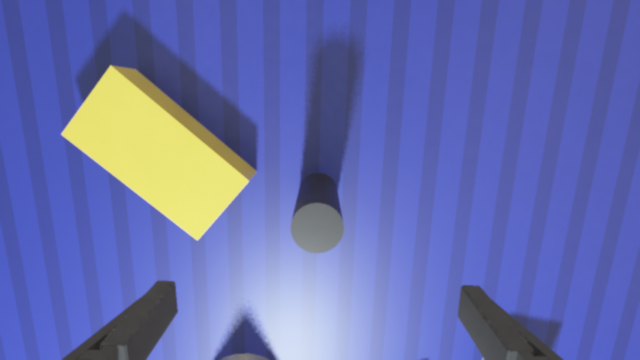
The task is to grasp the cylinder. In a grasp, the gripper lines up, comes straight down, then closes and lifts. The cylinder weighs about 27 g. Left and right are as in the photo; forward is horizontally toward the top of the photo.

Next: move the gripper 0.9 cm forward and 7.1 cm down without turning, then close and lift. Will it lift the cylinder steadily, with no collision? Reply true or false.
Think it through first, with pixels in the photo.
Open fingertips: (227, 208) and (409, 210)
Their height above the table: 3.6 cm
Way in: clear.
The fingers overlap it by 2.9 cm from their tips.
Width at the pads: 2.4 cm
Once gripped, the pads press on it head-on.
Weight: about 27 g
Center of mass: (317, 207), 0.0 cm horizontally from the middle of where it's gripped
The pads can hold that.
Answer: true

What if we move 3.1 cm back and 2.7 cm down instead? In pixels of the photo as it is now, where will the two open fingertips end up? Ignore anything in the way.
(208, 325) and (429, 328)

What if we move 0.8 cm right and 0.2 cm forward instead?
(198, 291) and (481, 296)
